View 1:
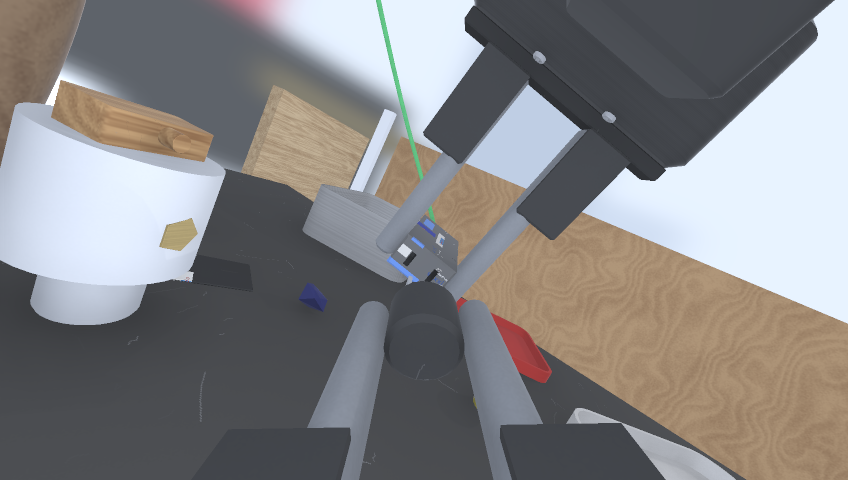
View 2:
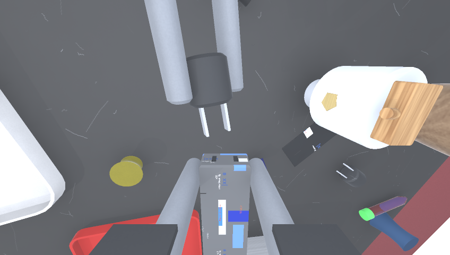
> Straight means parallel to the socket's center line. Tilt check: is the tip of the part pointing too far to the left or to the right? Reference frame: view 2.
right

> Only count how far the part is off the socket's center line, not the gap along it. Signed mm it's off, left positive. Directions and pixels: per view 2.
4.3 mm

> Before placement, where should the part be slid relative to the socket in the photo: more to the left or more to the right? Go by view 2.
It should be slid more to the right.

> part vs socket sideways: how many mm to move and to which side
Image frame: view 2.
4.3 mm, right
